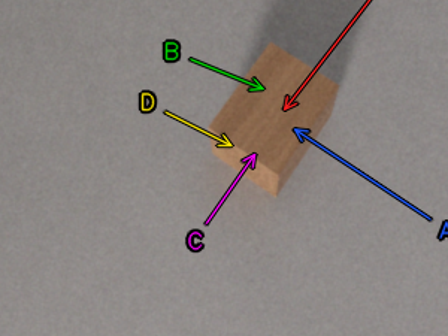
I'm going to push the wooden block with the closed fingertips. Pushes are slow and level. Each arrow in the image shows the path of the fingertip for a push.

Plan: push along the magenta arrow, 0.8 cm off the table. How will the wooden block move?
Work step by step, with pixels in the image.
The push goes from (206, 223) to (254, 154).
In the image, it goes mostly up.
The center of mass is at (273, 121). Projected to the push's height, it's at (272, 127).
The push's line passes through the center of mass.
Pushing up, through the center of mass, slides it with almost no turn.
Answer: It slides along with almost no turn.
